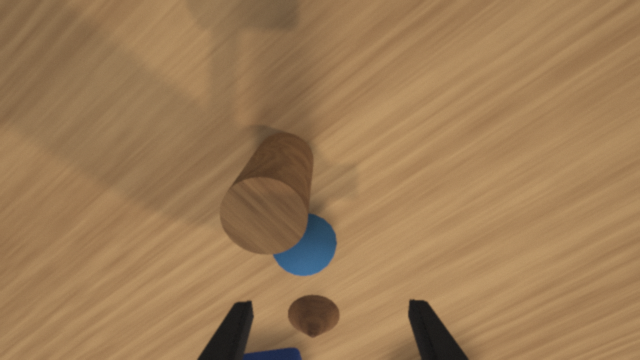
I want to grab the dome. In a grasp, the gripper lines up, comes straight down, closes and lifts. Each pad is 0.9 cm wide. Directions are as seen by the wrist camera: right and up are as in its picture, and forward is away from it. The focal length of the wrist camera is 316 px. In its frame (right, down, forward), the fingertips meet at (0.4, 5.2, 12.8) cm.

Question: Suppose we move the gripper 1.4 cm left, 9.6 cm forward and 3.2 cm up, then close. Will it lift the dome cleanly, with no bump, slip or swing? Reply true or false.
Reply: false

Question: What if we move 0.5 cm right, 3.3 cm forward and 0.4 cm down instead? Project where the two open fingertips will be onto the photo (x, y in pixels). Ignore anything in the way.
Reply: (276, 289) and (399, 288)

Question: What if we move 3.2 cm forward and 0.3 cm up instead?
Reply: (266, 276) and (390, 275)

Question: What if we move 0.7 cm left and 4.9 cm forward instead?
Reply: (259, 273) and (371, 271)

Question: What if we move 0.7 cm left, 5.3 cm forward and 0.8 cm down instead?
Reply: (260, 285) and (369, 284)

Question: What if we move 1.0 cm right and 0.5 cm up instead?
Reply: (276, 295) and (432, 294)

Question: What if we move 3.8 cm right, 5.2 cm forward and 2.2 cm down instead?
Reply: (338, 310) and (449, 309)
